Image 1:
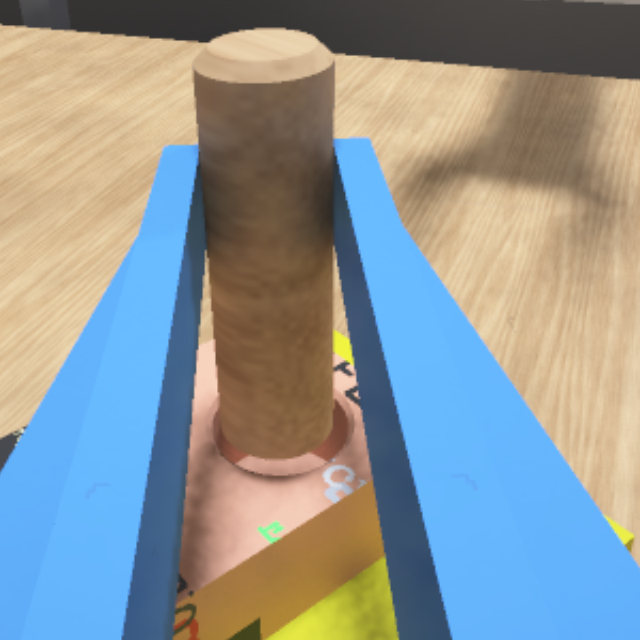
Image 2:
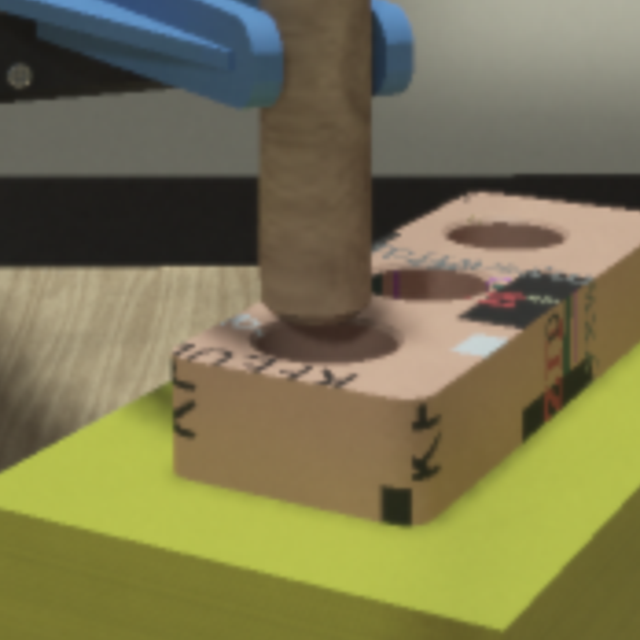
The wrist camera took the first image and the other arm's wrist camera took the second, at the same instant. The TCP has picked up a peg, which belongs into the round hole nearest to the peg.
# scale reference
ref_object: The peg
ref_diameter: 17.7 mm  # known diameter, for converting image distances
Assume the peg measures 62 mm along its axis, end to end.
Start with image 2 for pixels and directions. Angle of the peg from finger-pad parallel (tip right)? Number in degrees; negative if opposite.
0
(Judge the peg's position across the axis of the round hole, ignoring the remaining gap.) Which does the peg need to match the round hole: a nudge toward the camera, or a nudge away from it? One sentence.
It needs a nudge toward the camera.
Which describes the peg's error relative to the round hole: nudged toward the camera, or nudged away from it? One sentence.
It's nudged away from the camera.
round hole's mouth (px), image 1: x=279, y=420
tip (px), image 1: x=277, y=428
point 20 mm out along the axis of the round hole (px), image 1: x=276, y=320
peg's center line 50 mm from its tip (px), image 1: x=265, y=135
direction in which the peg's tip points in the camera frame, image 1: [0.05, 0.88, 0.47]
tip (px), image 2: x=315, y=311
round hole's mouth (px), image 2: x=326, y=338
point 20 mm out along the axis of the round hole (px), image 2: x=326, y=214
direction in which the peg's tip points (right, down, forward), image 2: [0.00, 0.99, 0.15]
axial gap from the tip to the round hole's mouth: 2.9 mm
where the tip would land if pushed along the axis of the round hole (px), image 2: x=315, y=329
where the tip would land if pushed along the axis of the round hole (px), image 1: x=277, y=442
